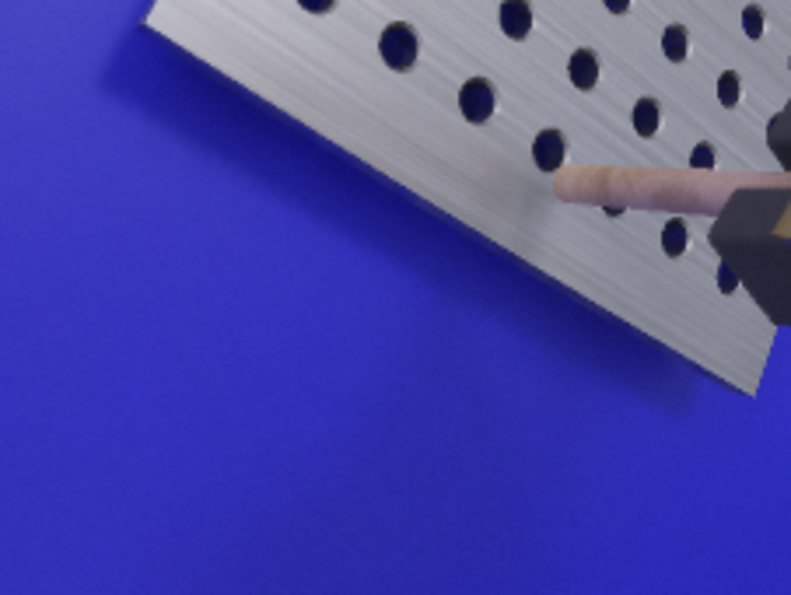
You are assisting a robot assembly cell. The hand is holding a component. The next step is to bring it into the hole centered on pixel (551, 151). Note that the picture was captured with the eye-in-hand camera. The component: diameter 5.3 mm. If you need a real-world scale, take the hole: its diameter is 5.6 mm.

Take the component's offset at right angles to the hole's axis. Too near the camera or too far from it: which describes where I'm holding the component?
Too near the camera.

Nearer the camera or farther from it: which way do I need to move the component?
Farther from it.
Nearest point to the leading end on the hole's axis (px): (576, 148)
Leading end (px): (569, 183)

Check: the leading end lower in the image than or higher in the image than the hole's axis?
Lower

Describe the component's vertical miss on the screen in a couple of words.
Too far down
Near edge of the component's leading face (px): (552, 185)
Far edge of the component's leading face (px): (585, 182)
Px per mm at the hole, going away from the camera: 5.7
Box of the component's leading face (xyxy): [552, 164, 585, 203]
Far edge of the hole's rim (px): (567, 150)
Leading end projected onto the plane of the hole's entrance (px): (544, 185)
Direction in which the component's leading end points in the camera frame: [-0.56, -0.05, 0.82]
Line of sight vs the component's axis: 32°
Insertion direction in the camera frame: [-0.65, 0.02, 0.76]

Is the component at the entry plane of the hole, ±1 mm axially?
No

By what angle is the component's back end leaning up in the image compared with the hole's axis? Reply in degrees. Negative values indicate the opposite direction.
-4

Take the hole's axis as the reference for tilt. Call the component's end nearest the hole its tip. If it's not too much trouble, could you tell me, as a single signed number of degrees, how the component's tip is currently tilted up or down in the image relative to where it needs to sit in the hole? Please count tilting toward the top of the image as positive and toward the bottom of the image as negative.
+4°

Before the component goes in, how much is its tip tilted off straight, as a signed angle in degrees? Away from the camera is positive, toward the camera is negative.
+6°

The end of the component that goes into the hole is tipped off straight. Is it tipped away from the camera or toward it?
away
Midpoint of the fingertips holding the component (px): (782, 210)
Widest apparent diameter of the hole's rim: 40 px
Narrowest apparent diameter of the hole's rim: 32 px
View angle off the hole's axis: 37°
